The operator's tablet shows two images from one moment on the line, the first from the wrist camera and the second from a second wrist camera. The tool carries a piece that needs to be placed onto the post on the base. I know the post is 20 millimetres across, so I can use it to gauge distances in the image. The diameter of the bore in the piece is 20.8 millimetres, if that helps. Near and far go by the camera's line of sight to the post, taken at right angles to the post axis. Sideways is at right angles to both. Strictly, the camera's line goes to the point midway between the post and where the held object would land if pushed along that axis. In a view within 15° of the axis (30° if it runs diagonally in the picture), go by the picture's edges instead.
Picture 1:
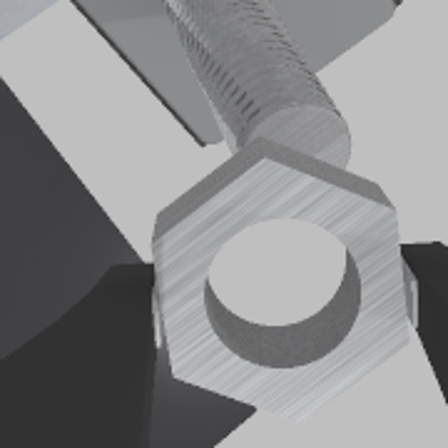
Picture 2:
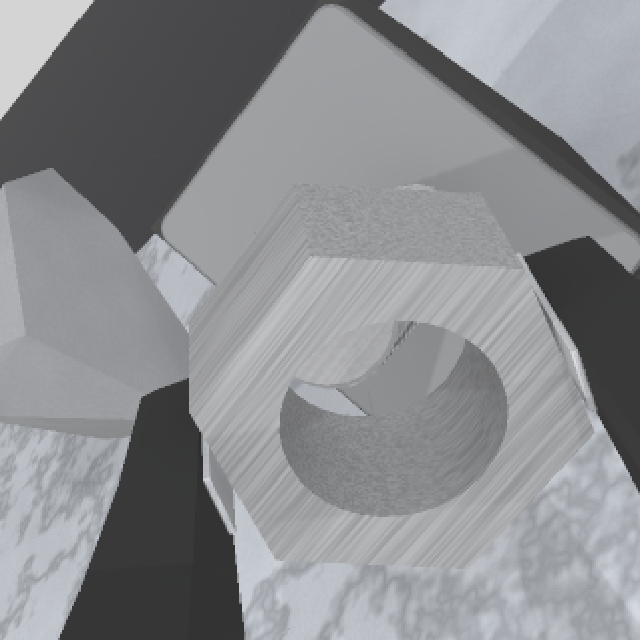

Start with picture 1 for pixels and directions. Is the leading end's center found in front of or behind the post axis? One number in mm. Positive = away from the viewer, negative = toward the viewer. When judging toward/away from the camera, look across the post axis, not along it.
-4.3
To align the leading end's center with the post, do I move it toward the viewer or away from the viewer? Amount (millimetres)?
away, 4.3 mm
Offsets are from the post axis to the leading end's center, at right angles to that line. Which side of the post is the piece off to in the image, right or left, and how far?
Left, 10.3 mm
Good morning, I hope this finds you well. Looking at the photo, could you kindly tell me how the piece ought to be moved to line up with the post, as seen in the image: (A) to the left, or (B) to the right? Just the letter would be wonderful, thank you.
B
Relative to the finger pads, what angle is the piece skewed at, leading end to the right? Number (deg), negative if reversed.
0
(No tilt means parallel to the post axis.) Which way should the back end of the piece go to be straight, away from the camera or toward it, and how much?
Away from the camera, 26 degrees.
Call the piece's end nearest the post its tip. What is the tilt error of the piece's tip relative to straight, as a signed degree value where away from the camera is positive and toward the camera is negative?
+26°
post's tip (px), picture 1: [298, 156]
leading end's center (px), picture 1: [276, 259]
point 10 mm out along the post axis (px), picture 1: [316, 190]
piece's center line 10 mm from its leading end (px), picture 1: [280, 279]
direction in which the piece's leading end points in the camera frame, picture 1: [-0.08, -0.27, 0.96]
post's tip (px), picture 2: [322, 313]
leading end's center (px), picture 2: [367, 330]
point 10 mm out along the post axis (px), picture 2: [303, 328]
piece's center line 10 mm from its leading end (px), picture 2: [381, 381]
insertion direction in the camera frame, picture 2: [0.32, -0.10, 0.94]
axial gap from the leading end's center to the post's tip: 25.3 mm
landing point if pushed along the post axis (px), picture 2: [407, 289]
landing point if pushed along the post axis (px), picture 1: [233, 166]
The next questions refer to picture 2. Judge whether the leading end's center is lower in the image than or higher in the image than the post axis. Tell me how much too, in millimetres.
higher, 3.6 mm
